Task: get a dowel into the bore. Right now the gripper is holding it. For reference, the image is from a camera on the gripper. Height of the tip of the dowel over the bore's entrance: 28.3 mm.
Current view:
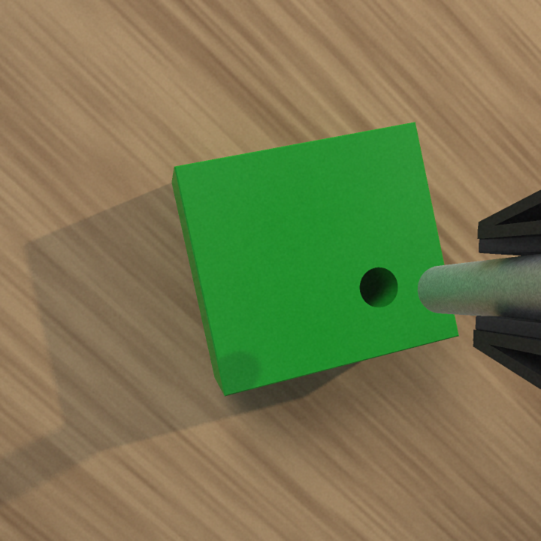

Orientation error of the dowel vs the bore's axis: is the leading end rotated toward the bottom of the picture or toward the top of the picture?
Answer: Down

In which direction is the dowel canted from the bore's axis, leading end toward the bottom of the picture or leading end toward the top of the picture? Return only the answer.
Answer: Down

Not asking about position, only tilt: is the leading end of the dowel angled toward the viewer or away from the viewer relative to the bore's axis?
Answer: Away

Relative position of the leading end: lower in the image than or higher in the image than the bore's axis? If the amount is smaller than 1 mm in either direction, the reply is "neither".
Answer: neither

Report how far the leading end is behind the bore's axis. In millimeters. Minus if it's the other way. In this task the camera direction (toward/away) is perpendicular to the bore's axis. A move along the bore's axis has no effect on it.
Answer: 3.6
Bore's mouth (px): (378, 287)
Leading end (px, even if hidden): (438, 289)
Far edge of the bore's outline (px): (397, 288)
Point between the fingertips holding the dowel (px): (503, 285)
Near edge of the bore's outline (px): (359, 286)
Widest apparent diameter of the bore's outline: 40 px
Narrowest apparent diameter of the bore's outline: 38 px
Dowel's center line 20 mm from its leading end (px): (481, 288)
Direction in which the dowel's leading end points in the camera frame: [-0.14, 0.04, 0.99]
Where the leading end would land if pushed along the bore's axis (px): (391, 286)
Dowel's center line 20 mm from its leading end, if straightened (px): (485, 292)
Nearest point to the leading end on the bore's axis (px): (423, 290)
